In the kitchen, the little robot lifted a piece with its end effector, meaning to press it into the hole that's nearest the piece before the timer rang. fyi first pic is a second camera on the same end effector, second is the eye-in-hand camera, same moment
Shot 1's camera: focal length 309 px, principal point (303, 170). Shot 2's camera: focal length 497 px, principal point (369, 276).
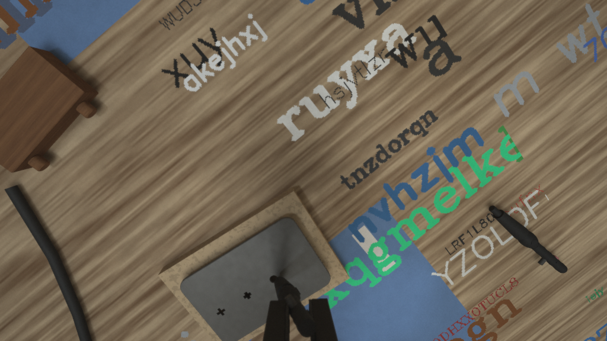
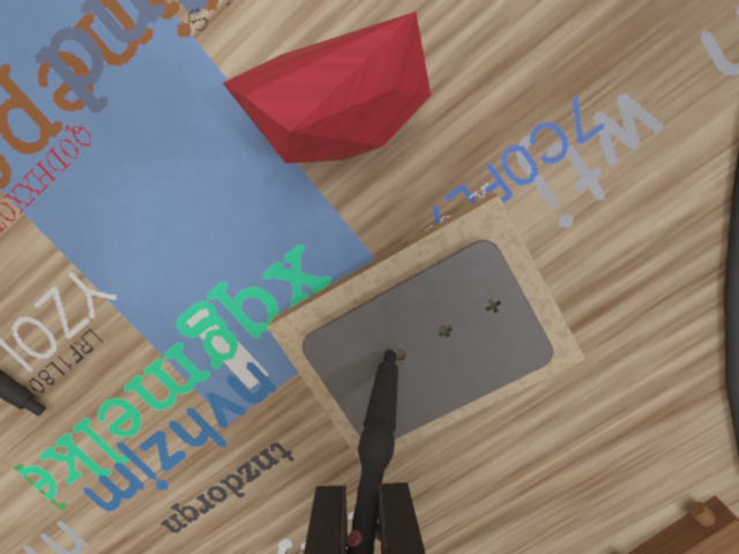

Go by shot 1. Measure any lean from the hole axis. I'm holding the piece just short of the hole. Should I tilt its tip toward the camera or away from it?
Toward the camera.
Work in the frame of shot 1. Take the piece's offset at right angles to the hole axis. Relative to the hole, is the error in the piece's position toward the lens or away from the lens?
Away from the lens
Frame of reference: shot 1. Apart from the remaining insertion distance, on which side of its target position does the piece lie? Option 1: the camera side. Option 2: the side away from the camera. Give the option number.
2
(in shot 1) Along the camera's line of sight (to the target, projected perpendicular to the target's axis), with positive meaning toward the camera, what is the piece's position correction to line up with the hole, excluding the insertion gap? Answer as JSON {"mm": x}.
{"mm": 0.8}
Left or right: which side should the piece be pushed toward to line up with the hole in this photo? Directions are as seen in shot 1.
left
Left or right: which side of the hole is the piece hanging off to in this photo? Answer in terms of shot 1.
right
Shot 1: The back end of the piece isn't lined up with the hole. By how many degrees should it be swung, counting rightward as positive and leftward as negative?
-6°
